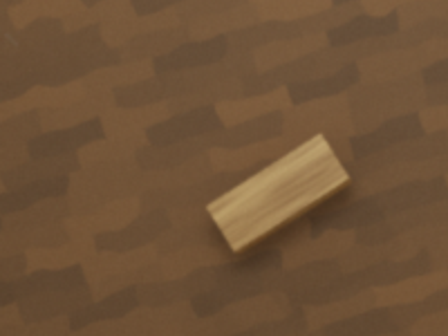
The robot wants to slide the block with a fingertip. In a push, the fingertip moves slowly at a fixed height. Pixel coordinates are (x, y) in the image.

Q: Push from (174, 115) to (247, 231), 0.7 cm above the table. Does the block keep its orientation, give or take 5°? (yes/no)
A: no

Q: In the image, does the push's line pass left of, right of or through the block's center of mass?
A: Left of it

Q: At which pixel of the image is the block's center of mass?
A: (280, 194)

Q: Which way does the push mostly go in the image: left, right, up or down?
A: down
